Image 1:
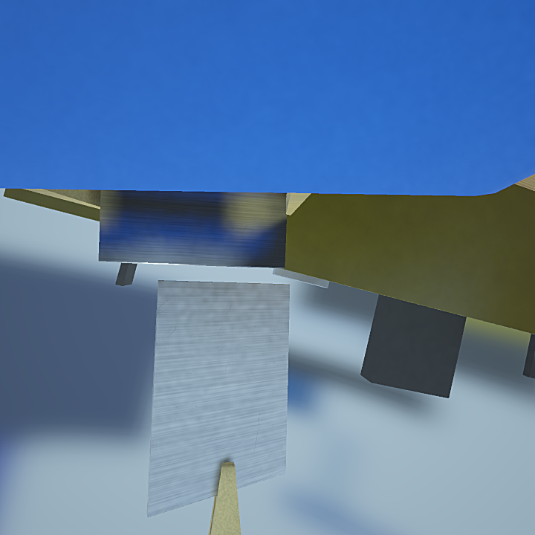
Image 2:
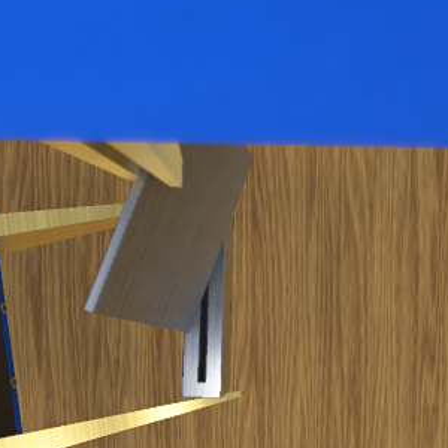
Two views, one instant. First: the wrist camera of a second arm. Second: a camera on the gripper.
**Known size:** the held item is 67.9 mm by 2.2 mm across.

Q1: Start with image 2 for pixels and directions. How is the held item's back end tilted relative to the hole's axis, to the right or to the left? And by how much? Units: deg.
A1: 4.1° left
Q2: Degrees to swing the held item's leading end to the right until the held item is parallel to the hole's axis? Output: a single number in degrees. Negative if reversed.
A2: -4.1
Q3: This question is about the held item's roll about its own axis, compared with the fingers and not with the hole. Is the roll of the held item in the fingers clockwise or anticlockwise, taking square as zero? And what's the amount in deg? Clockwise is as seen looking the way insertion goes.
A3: 18.5° clockwise
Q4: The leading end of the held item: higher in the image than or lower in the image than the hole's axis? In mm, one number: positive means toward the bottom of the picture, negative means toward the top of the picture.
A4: -15.9
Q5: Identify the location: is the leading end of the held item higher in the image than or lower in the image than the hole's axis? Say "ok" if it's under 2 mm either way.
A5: higher
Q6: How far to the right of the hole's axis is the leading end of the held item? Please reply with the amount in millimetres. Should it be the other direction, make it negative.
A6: 5.6
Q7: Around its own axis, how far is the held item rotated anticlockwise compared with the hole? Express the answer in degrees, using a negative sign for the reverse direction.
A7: -18.5
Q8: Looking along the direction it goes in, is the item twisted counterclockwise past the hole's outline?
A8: No.
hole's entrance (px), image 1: [197, 265]
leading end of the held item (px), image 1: [230, 282]
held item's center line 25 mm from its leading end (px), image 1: [229, 333]
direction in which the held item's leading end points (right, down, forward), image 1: [0.03, -1.00, 0.06]
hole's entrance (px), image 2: [204, 289]
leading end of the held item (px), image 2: [218, 244]
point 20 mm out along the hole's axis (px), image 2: [198, 283]
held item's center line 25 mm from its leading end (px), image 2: [206, 231]
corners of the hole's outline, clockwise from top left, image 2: [204, 202], [210, 202], [205, 380], [198, 380]
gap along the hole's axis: 7.9 mm
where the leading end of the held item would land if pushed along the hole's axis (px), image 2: [220, 248]
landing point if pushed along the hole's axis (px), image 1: [231, 266]
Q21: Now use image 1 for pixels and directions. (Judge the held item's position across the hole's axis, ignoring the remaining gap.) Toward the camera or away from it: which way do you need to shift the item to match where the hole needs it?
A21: Toward
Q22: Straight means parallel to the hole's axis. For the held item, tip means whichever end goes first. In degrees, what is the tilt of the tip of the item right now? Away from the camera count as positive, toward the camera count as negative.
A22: +4.1°
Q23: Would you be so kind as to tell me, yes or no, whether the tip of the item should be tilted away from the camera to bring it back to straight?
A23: No
